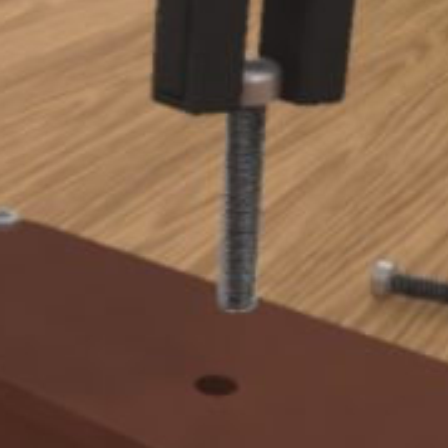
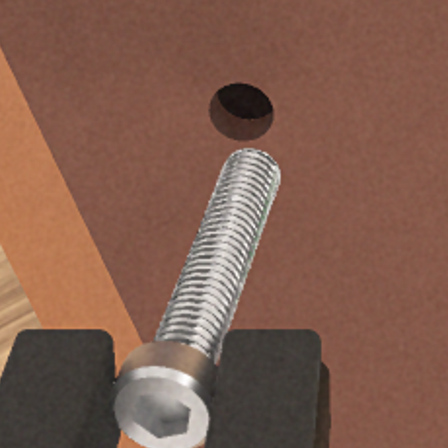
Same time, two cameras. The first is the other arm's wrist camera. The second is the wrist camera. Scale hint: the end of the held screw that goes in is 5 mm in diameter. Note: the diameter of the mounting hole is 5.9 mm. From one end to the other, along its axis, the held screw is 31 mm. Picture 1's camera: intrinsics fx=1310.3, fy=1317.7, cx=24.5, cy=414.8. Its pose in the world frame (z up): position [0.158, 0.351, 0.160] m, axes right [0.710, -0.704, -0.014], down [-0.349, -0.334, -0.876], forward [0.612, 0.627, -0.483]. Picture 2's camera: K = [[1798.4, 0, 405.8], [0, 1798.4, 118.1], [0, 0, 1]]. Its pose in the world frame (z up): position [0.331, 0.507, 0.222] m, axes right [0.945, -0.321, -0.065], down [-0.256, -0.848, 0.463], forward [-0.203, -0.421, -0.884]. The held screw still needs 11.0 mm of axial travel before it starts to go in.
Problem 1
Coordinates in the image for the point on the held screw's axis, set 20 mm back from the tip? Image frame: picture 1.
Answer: [243, 159]
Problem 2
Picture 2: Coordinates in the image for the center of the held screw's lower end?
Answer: [252, 171]
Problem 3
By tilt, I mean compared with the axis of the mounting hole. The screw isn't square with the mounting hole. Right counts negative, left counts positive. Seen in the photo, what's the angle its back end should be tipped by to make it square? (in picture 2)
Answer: -2.6°
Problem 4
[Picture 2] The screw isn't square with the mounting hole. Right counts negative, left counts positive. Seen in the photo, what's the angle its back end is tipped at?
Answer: 2.6°
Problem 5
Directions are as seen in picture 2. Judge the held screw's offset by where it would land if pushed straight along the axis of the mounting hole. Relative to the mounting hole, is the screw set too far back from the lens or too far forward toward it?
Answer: Too far forward toward the lens, 1 mm.
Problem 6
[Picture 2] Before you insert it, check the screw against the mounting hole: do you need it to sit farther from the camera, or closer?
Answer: Farther
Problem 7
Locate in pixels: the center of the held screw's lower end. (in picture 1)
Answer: [236, 305]
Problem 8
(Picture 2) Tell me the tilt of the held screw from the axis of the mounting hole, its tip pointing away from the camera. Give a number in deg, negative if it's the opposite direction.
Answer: -4.4
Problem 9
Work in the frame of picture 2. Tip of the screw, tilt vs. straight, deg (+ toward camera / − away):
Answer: 4.4°
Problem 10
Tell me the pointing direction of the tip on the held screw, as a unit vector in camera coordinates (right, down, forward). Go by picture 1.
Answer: [0.05, 0.83, 0.55]
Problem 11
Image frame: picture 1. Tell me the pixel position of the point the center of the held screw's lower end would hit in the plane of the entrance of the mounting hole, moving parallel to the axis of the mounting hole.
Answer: [231, 380]
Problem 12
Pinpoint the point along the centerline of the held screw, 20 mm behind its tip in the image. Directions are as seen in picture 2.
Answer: [199, 314]
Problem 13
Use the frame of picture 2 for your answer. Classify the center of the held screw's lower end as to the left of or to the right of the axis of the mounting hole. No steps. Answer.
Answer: right
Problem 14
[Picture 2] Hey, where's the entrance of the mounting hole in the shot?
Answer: [241, 112]
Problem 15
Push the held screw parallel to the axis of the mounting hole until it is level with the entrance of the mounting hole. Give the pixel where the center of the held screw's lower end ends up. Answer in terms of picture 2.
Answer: [270, 111]
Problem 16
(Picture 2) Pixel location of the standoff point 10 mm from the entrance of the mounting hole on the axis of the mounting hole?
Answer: [224, 166]
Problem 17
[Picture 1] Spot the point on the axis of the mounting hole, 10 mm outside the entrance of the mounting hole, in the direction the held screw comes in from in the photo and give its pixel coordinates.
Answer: [220, 316]
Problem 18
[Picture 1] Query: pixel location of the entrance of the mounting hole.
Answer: [215, 385]
